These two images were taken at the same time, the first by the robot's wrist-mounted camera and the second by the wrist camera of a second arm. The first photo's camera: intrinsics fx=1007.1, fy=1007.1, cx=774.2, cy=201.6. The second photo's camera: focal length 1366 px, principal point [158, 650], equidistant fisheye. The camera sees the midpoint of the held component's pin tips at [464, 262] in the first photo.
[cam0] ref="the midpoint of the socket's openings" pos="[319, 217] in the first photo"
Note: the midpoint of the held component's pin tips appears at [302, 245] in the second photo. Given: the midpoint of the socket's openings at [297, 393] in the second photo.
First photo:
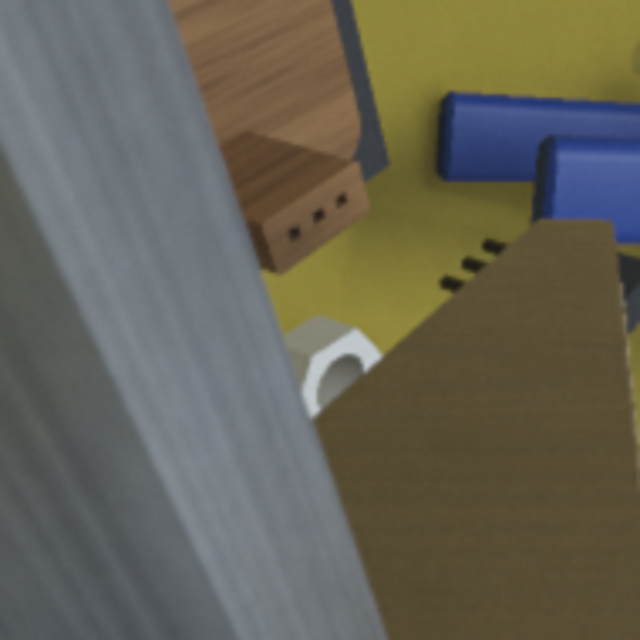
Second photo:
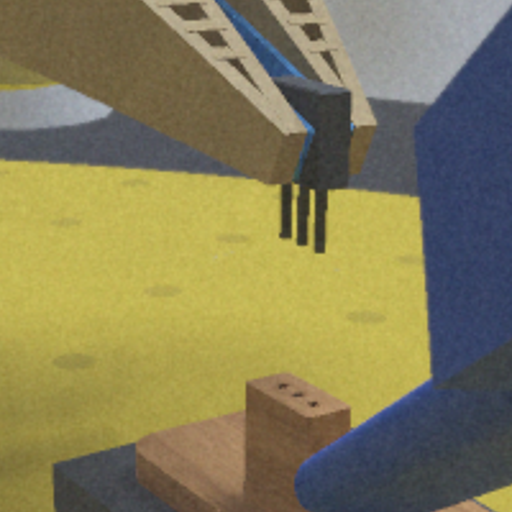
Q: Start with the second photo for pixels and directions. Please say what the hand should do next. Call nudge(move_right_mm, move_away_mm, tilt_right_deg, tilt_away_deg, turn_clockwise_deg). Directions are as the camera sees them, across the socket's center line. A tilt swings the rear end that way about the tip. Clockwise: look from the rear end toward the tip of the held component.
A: nudge(0.1, 0.0, 0, 0, 0)
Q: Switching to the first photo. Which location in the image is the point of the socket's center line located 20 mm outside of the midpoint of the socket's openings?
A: [466, 262]
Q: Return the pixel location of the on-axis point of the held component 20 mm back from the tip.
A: [630, 313]
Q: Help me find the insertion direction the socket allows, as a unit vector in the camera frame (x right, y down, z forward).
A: [-0.92, -0.23, 0.33]
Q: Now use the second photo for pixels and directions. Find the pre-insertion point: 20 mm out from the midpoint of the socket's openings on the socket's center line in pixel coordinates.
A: [302, 244]
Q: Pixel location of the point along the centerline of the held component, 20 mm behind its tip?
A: [306, 85]
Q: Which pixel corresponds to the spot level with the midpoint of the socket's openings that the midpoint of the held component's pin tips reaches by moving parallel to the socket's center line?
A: [297, 393]
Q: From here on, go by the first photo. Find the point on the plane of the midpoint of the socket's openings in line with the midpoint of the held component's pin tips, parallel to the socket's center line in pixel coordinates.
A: [319, 217]
